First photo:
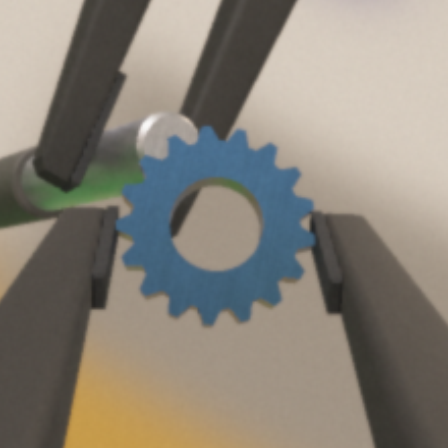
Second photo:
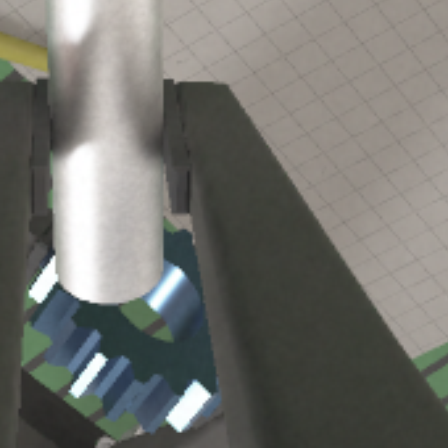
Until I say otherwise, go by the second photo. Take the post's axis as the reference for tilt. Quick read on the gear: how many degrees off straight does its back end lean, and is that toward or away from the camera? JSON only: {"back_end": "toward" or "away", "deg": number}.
{"back_end": "away", "deg": 9}
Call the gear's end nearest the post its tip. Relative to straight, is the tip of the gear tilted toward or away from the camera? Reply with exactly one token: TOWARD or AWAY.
TOWARD
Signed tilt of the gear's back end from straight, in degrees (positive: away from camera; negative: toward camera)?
+9°
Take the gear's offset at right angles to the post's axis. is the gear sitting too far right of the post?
yes
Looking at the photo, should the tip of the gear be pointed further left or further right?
It should be pointed further left.
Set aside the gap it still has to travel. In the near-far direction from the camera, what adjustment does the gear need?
Move it nearer the camera.
